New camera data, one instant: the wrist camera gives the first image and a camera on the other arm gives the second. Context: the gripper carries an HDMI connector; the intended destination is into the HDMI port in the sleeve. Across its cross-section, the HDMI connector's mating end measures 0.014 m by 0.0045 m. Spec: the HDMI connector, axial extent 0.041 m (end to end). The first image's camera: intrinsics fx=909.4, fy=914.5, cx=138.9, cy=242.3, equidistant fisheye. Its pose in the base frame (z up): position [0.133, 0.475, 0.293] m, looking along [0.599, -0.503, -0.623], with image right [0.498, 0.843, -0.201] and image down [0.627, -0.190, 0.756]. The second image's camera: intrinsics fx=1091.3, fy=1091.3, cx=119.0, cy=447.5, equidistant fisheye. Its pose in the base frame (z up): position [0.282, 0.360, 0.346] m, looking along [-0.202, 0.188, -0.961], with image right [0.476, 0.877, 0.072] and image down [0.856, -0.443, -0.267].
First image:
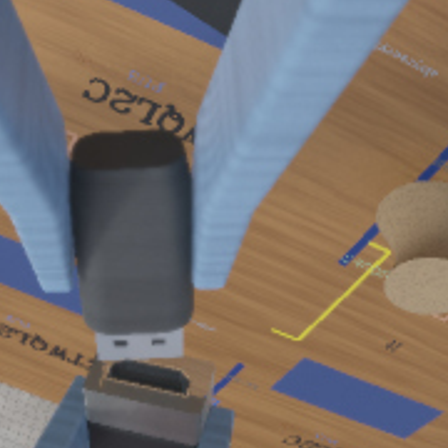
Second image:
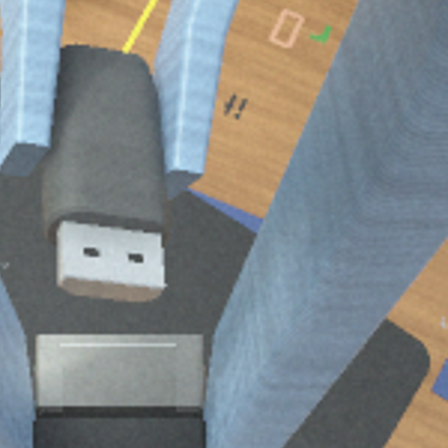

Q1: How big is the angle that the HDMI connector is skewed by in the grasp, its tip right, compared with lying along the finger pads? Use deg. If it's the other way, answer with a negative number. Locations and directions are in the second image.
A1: 2

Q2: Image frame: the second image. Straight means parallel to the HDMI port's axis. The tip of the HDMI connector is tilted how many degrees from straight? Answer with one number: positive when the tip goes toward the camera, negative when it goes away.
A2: +3°

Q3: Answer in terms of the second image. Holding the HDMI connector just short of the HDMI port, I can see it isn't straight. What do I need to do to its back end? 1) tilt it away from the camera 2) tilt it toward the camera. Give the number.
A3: 2

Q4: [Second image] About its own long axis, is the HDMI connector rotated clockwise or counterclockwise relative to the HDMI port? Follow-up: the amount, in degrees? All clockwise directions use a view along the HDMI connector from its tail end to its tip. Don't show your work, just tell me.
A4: counterclockwise, 17°

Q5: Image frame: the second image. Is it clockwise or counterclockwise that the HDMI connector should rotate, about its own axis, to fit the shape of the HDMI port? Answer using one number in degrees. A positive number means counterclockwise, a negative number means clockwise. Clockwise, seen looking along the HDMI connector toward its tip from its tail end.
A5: -17

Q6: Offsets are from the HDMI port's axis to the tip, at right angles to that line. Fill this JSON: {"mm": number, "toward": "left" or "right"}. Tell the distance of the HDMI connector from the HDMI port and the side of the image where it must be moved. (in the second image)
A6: {"mm": 1, "toward": "right"}

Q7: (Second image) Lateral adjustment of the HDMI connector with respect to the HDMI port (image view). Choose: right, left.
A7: Right

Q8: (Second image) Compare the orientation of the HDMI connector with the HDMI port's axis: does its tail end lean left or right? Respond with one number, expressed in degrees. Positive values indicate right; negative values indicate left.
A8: -3

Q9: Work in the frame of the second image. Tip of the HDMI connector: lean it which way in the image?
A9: Left
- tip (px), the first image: [140, 349]
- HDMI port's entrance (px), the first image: [149, 375]
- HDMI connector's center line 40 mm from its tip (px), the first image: [127, 154]
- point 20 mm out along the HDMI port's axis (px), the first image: [149, 300]
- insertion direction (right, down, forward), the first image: [0.01, 0.70, 0.71]
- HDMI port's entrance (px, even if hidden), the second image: [119, 353]
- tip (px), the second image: [110, 290]
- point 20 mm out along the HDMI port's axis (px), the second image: [119, 224]
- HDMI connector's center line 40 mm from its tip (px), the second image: [98, 72]
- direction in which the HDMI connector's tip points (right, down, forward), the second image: [0.05, 0.92, -0.40]
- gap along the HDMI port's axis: 9 mm
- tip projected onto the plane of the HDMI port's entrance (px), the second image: [110, 349]
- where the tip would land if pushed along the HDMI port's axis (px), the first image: [141, 380]

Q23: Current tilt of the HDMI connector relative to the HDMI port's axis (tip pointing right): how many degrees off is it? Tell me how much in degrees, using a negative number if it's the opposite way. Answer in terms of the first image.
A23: 2
